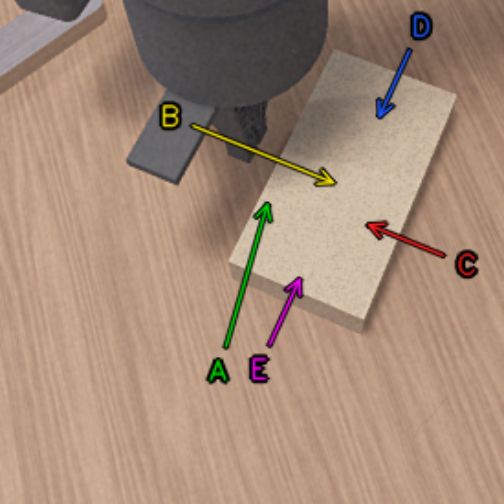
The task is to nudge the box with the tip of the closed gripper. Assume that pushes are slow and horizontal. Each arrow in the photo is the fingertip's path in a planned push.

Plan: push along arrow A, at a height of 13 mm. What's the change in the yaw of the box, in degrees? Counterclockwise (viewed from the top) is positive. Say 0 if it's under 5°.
-19
